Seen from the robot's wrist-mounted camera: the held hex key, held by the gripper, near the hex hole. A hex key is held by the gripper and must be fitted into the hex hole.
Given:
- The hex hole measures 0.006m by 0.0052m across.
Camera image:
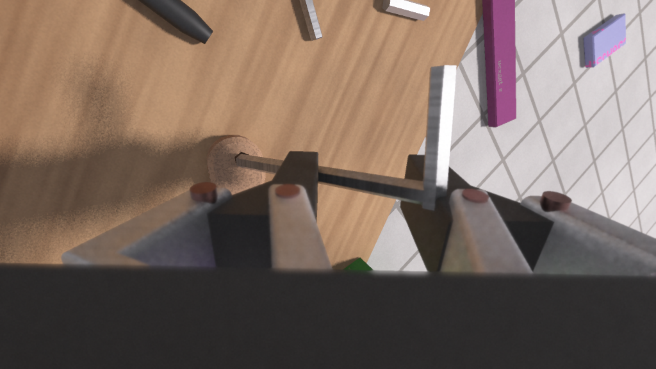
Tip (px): [241, 160]
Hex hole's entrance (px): [242, 159]
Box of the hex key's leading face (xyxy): [235, 154, 246, 167]
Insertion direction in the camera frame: [-0.41, -0.26, 0.88]

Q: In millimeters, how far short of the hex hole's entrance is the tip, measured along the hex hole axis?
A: Unclear from nearly end-on: probably 0 to 5 mm. A look from the side would settle it.
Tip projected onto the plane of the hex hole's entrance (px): [240, 160]

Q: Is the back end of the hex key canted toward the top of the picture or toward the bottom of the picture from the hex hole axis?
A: Up

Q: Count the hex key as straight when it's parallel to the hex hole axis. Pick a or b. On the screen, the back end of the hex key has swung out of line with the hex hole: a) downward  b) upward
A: b

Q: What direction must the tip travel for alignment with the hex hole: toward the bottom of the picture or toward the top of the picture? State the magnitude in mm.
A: Up, 0.2 mm

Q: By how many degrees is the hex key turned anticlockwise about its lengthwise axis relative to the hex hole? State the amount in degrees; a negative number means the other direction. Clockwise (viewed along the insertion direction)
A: -6

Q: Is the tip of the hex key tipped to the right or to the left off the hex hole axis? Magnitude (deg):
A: Left, 24 degrees

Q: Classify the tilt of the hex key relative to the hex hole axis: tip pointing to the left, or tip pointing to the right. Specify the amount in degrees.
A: Left, 24 degrees

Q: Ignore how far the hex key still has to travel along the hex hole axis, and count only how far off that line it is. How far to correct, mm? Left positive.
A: -0.7 mm
